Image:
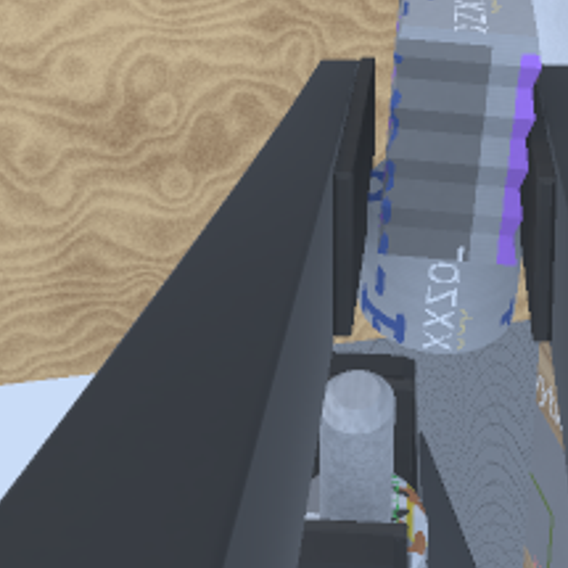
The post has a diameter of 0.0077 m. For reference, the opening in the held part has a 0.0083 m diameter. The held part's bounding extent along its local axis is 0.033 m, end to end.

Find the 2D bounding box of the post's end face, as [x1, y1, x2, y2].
[334, 371, 380, 410]
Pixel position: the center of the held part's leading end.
(435, 298)
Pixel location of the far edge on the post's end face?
(358, 371)
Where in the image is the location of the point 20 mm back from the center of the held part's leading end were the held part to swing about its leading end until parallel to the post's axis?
(443, 127)
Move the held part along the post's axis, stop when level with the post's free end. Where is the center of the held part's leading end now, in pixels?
(431, 394)
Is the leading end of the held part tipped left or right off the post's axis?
Left
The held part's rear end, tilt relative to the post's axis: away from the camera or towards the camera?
Away
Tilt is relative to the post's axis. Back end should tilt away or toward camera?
toward
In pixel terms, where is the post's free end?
(357, 390)
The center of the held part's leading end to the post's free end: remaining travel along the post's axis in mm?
13 mm
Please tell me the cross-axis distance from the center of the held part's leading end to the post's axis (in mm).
8
